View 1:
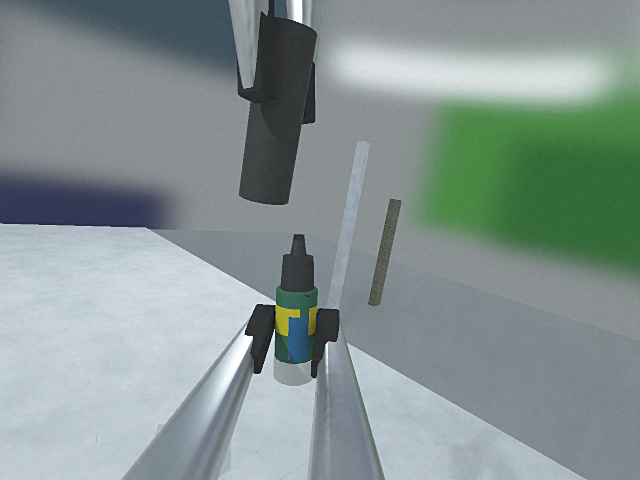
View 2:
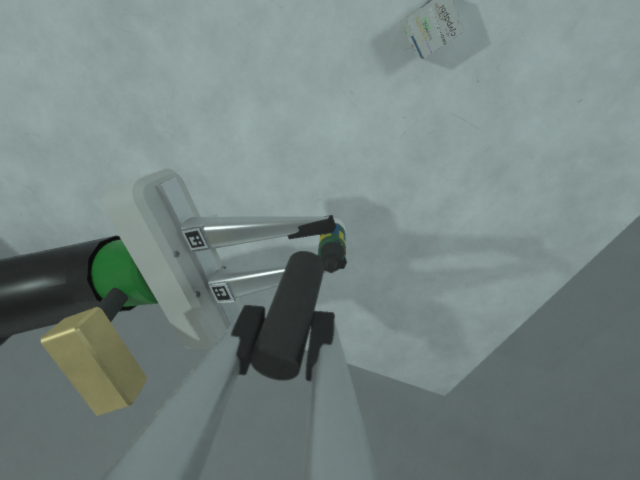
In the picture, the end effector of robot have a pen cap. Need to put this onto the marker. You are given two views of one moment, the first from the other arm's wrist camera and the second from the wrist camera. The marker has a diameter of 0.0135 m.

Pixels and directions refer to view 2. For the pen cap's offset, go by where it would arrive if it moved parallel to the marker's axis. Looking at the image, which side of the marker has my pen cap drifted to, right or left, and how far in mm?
Left, 12.7 mm
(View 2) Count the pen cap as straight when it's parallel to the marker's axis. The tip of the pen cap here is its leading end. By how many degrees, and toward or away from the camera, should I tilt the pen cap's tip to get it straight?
13 degrees, away from the camera.
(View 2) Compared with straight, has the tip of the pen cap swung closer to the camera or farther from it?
closer
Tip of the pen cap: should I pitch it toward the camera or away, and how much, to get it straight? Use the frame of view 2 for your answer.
Away, 13°
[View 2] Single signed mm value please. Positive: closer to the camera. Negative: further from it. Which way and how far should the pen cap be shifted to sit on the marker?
-8.2
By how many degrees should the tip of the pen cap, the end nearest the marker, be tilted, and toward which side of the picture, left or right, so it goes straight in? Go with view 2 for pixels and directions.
5° to the left
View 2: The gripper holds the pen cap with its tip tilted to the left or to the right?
The tip is tilted to the right.
